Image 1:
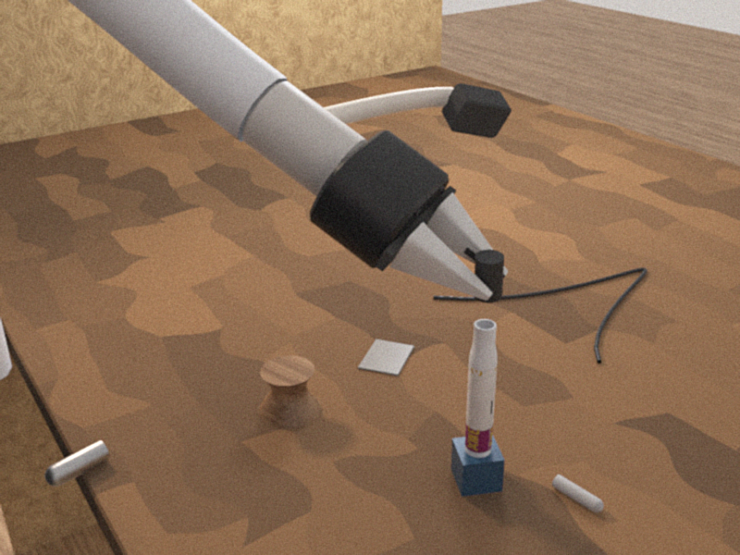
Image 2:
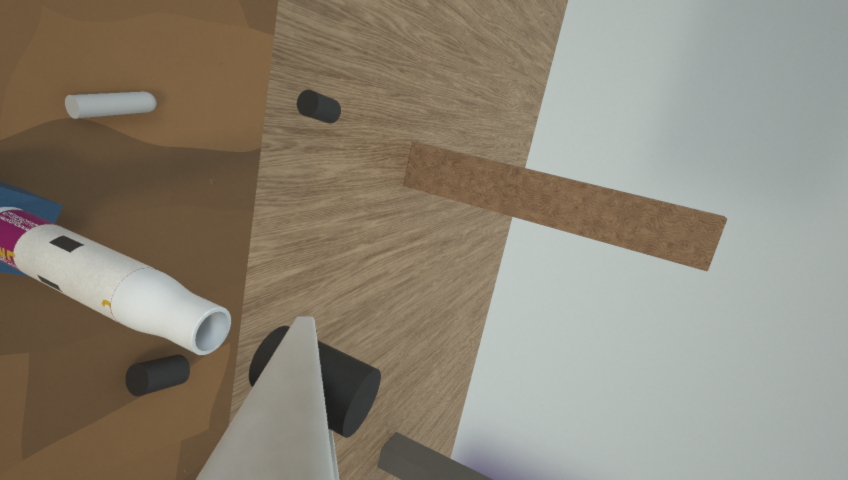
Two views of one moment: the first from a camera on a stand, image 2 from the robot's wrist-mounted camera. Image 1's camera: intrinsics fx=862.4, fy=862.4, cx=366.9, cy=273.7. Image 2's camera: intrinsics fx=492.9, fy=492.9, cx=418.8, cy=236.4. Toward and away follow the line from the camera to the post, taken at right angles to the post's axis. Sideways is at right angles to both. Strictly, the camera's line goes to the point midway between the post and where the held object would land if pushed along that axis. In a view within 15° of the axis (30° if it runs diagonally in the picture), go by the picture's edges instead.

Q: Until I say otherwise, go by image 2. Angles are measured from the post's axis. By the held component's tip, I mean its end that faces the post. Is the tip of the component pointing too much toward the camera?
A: Yes
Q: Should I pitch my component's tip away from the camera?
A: Yes.
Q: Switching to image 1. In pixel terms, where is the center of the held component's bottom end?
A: (488, 295)
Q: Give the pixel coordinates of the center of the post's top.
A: (485, 324)
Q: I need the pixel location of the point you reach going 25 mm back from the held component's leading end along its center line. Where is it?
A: (489, 261)
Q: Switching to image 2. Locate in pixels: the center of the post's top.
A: (212, 331)
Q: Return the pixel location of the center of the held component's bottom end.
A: (271, 356)
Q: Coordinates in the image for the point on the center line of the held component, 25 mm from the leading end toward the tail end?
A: (351, 397)
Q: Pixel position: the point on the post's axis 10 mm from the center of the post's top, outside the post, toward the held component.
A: (239, 344)
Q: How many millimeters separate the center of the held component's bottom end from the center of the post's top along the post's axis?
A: 21 mm
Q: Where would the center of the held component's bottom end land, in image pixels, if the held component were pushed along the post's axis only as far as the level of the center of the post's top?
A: (213, 328)
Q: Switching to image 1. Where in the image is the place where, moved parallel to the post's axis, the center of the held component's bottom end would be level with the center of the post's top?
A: (486, 324)
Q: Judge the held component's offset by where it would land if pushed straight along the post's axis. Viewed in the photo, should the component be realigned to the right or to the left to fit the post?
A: Left
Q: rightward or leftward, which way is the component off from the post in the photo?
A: rightward
